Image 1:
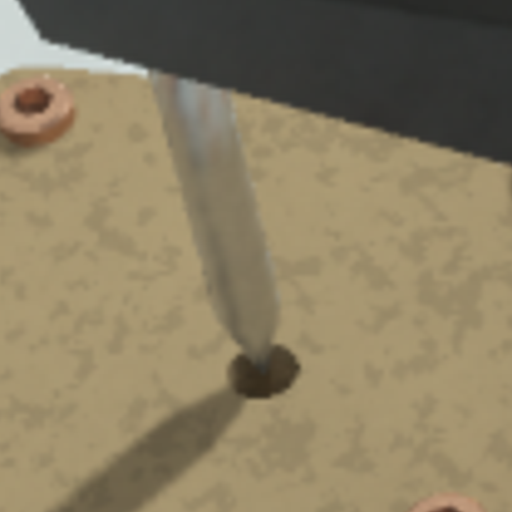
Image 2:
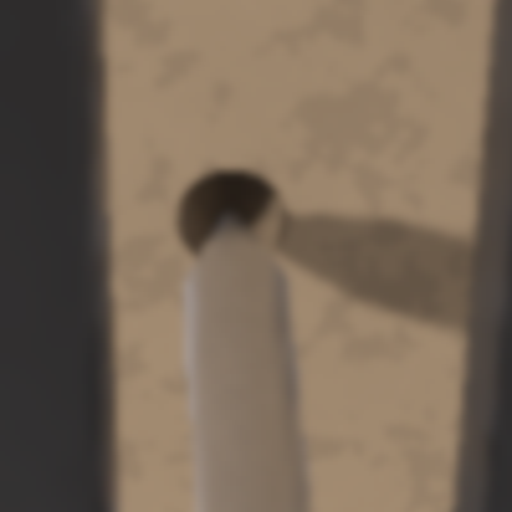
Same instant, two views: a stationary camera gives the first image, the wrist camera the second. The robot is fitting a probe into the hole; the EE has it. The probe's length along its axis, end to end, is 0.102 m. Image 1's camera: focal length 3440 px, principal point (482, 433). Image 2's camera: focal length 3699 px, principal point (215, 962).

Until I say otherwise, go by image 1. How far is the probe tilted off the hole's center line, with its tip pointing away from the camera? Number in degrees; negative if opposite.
2
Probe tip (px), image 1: (263, 369)
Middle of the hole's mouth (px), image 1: (262, 371)
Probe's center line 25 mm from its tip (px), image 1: (201, 127)
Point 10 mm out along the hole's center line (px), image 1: (239, 275)
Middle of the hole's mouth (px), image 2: (232, 219)
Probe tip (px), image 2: (230, 220)
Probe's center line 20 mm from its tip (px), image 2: (249, 444)
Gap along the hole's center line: 0.2 mm
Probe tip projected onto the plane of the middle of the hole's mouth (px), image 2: (230, 218)
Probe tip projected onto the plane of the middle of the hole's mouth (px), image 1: (264, 370)
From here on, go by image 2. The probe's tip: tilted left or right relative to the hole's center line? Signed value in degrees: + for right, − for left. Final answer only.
-2
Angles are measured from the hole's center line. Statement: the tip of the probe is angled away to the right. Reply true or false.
false
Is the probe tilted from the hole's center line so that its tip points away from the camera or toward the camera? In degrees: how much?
Away, 1°
